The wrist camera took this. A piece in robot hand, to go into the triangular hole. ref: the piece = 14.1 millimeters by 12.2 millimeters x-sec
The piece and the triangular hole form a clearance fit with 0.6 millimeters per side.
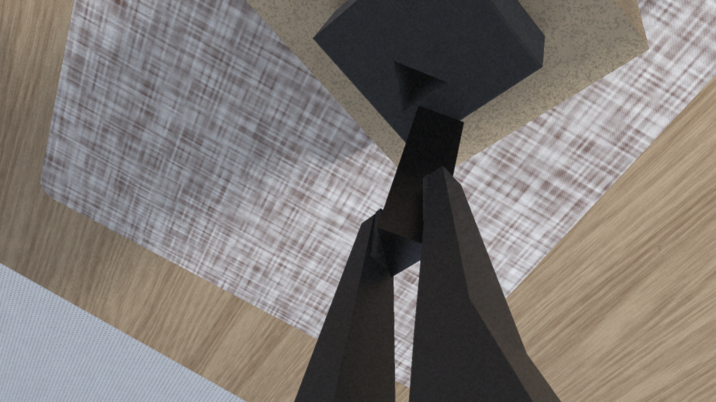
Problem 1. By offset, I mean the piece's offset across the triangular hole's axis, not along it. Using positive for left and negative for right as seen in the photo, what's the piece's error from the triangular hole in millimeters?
-10.2 mm

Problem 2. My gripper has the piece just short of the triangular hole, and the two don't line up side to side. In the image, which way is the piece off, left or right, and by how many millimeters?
Right, 10.2 mm

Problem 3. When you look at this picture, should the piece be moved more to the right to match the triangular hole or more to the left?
left

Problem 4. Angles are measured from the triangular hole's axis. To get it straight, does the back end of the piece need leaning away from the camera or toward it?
Away from the camera

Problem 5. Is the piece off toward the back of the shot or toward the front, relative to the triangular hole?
Toward the back
